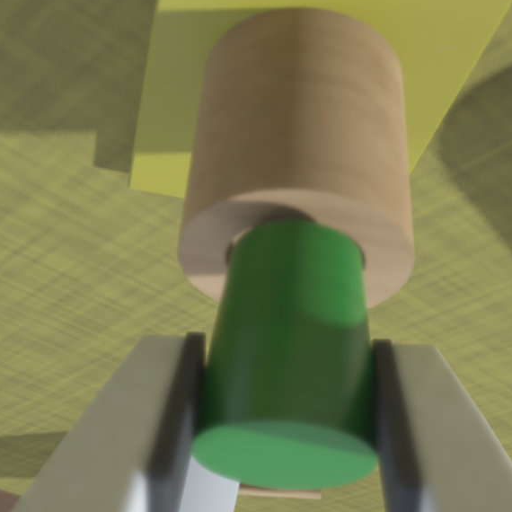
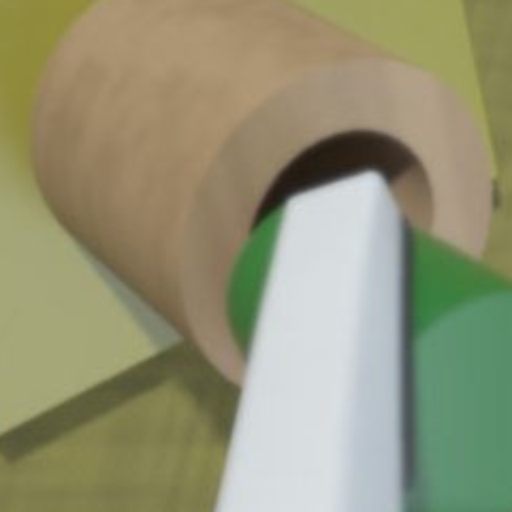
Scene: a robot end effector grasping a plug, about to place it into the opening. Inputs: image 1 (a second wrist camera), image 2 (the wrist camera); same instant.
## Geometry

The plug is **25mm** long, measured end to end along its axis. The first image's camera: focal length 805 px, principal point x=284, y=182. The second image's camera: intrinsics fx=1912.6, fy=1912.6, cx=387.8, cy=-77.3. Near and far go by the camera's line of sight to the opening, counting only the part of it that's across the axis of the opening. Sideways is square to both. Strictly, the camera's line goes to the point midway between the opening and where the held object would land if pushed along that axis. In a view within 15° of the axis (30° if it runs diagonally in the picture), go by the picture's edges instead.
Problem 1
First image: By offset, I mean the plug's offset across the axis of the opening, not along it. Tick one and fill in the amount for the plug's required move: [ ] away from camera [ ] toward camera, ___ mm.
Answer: Away from camera, 5 mm
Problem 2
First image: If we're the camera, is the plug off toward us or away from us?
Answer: toward us
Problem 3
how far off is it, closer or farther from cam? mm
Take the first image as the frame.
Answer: closer, 5 mm
